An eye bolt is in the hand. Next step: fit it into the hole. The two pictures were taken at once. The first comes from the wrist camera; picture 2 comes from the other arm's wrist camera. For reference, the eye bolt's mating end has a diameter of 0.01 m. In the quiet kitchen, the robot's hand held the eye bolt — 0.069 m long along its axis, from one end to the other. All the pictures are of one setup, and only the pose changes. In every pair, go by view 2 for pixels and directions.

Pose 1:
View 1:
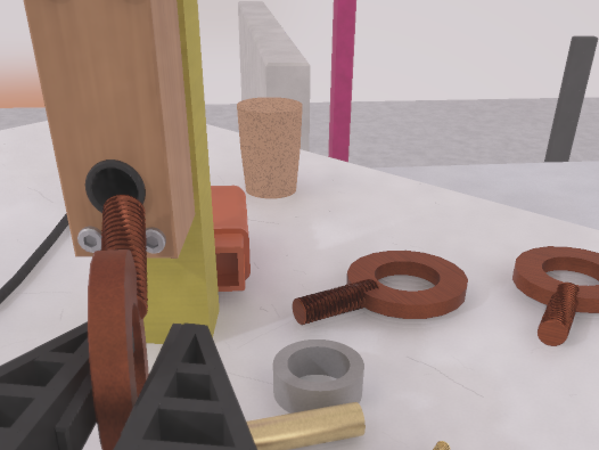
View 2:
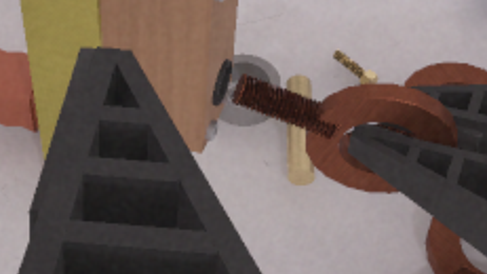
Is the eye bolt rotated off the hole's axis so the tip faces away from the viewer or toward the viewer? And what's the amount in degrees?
Toward, 21°
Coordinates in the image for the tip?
(238, 88)
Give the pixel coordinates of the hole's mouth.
(224, 83)
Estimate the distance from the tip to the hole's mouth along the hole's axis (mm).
3.5 mm

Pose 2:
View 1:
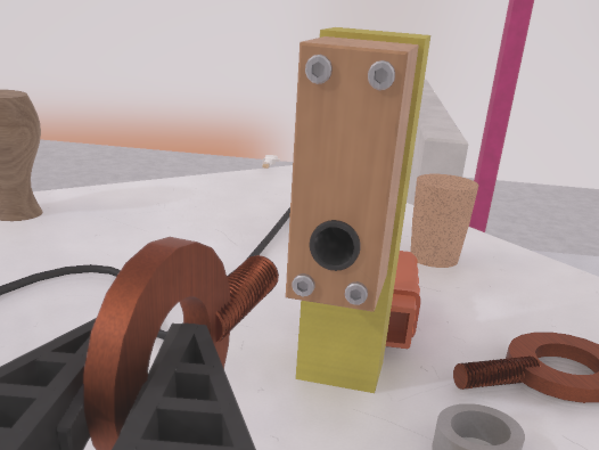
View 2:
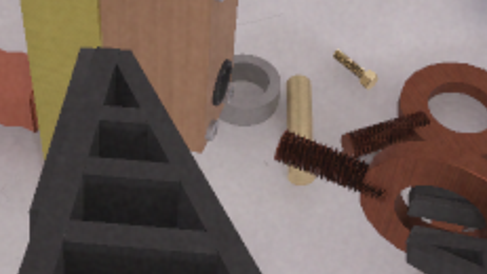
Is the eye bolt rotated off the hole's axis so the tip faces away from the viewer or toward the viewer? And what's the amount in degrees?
Away, 3°
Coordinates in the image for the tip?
(280, 144)
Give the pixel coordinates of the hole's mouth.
(224, 83)
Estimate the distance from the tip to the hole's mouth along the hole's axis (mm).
21.4 mm

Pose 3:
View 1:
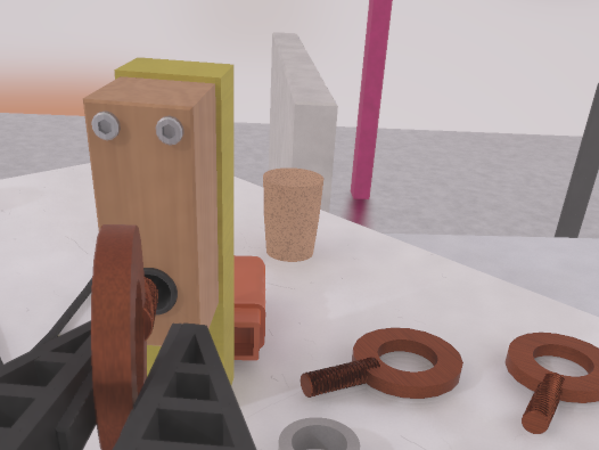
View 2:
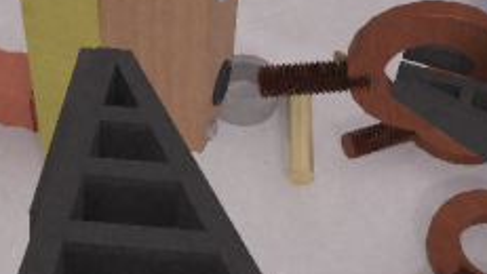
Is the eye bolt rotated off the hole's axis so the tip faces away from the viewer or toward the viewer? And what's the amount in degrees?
Away, 4°
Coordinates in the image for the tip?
(260, 82)
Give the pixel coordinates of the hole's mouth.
(224, 83)
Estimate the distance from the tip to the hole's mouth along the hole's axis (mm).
10.5 mm

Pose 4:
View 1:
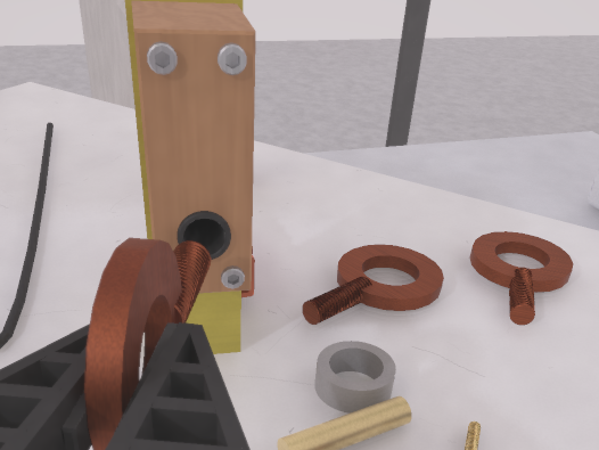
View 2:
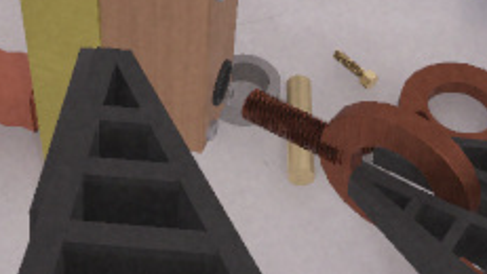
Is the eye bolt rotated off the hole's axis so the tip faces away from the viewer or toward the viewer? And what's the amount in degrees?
Away, 15°
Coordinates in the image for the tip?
(250, 103)
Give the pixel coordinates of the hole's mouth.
(224, 83)
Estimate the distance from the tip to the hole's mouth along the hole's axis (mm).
9.2 mm

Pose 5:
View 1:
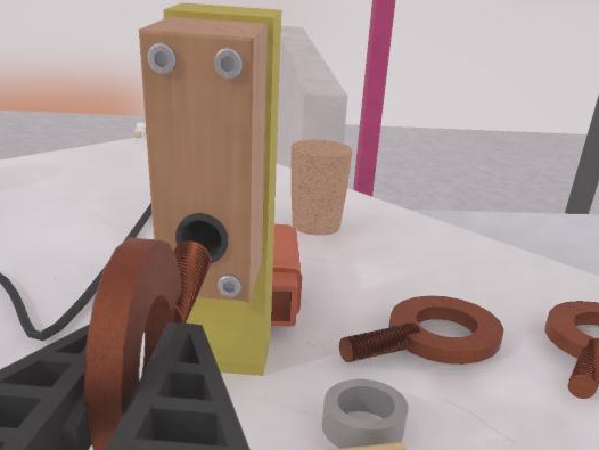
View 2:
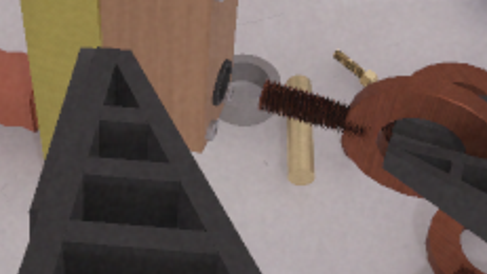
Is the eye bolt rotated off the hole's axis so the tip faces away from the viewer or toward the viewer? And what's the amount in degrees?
0°
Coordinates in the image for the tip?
(262, 94)
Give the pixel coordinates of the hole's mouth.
(224, 83)
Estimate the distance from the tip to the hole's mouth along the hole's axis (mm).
11.6 mm
